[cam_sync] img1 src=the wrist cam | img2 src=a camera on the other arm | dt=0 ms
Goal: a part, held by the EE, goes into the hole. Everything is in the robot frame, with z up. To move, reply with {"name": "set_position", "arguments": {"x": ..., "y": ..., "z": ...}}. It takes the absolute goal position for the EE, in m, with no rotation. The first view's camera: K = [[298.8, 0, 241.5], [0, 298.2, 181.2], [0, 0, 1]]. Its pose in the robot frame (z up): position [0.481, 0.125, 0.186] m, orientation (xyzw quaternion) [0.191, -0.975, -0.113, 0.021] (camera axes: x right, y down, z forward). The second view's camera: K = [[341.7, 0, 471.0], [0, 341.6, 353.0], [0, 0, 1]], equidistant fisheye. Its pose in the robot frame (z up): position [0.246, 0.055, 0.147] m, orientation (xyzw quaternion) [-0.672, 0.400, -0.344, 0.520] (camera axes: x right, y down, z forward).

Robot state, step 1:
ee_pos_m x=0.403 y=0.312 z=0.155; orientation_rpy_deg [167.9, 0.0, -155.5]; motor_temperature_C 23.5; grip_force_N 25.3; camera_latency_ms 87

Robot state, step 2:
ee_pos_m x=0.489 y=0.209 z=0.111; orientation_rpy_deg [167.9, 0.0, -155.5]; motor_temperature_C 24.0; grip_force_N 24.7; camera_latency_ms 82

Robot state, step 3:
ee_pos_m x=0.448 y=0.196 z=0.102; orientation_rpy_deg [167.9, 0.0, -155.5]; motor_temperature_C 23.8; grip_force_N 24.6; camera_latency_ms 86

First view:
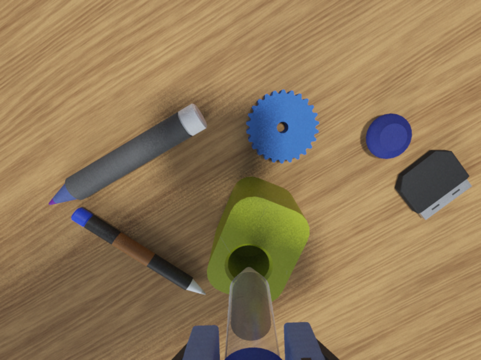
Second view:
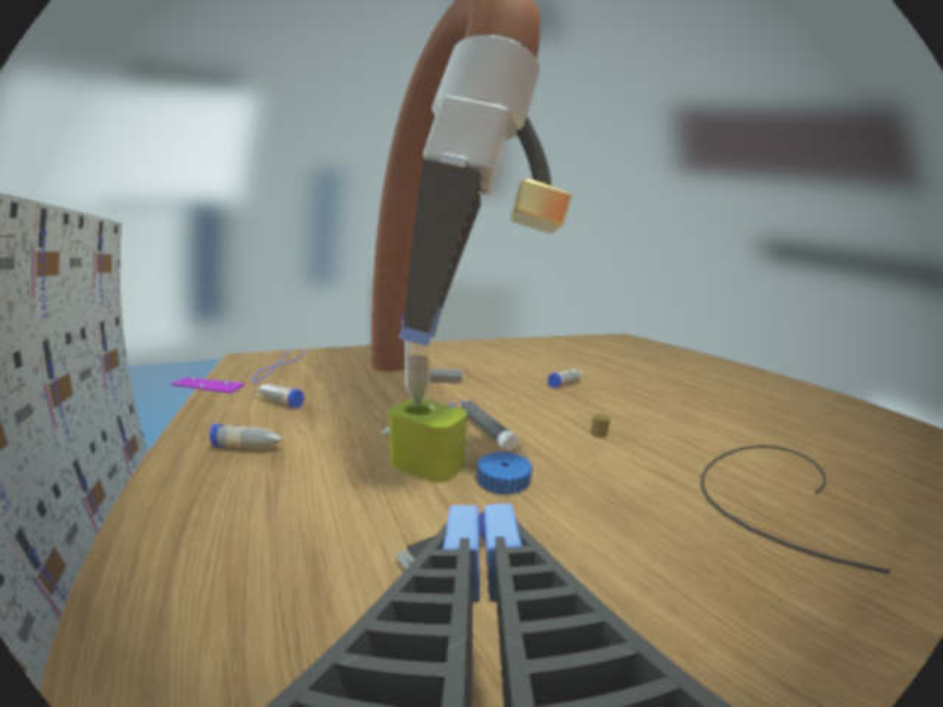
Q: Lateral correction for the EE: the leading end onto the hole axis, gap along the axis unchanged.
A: {"name": "set_position", "arguments": {"x": 0.449, "y": 0.195, "z": 0.102}}

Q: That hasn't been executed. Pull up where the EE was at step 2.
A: x=0.489 y=0.209 z=0.111
